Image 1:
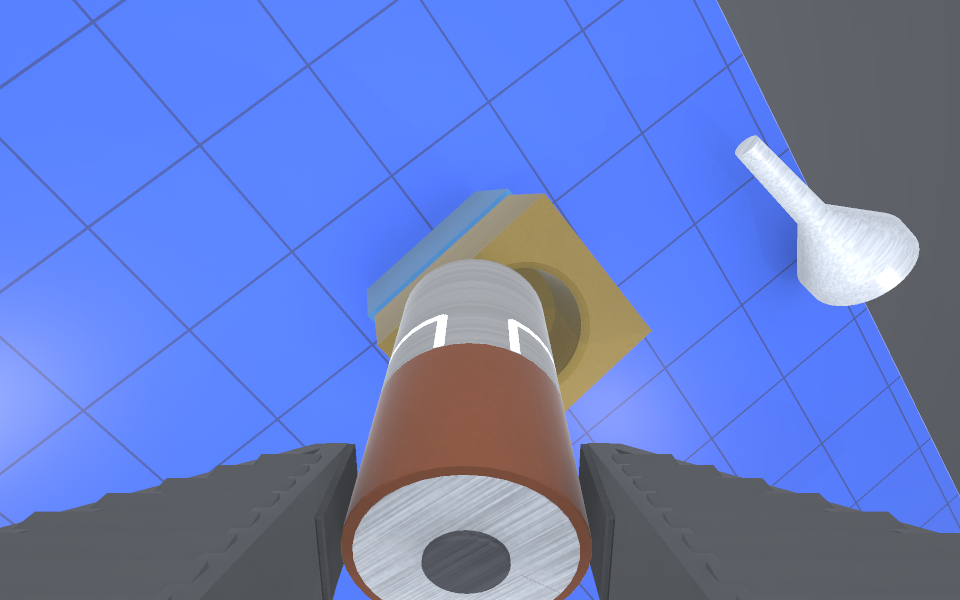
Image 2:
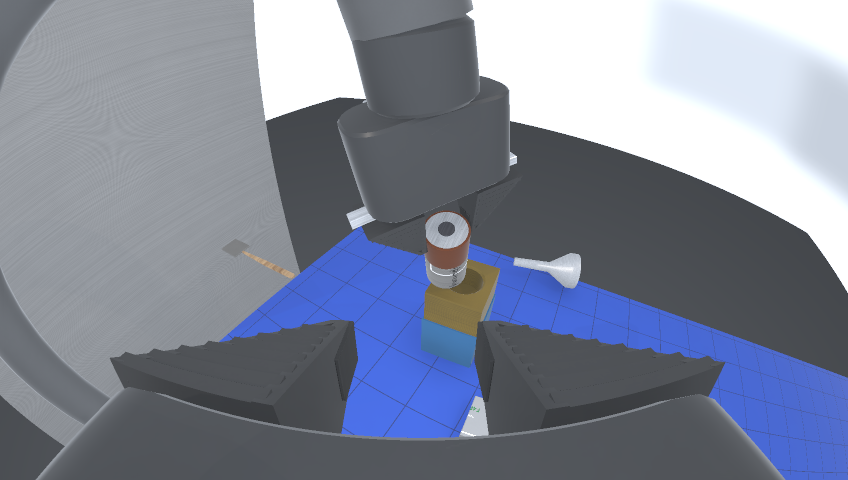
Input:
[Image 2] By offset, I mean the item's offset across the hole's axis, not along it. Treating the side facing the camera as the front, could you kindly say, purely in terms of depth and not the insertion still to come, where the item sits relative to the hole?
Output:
In front of it
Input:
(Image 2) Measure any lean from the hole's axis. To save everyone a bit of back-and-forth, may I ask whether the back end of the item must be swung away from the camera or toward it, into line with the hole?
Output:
Away
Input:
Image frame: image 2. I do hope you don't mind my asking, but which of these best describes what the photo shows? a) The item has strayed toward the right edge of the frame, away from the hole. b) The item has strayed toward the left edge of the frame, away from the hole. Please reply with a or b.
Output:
b
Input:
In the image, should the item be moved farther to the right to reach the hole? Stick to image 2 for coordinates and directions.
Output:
Yes
